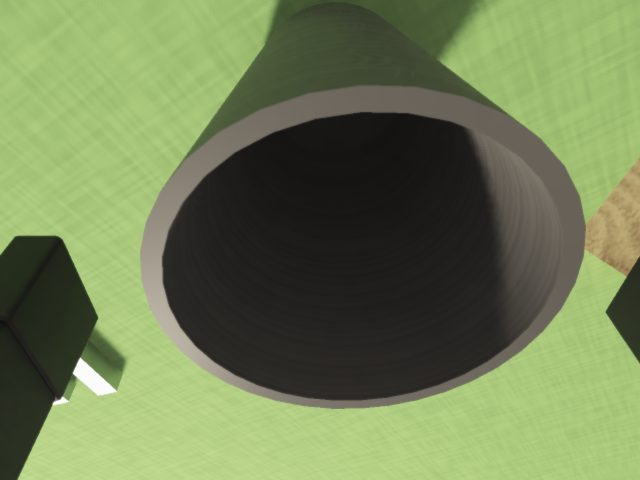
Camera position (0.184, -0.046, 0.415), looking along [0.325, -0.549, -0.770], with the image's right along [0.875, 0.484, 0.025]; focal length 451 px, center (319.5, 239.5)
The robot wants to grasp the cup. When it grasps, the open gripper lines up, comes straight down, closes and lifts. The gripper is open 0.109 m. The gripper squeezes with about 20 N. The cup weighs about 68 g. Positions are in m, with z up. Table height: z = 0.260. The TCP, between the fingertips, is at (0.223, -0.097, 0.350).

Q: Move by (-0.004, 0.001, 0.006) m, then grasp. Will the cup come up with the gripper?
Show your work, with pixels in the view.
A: Open fingertips: (49, 291) and (632, 284)
Their height above the table: 0.096 m
Way in: clear.
The fingers overlap it by 0.004 m from their tips.
Width at the pads: 0.075 m
Once gripped, the pads press on it head-on.
Weight: about 68 g
Center of mass: (342, 153), 0.005 m horizontally from the middle of where it's gripped
The pads can hold that.
Answer: Yes

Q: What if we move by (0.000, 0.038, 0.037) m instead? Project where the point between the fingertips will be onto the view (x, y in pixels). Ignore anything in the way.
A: (621, 296)

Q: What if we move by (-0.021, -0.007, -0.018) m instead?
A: (255, 211)

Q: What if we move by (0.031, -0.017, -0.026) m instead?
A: (411, 285)

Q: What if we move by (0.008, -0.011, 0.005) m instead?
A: (363, 339)
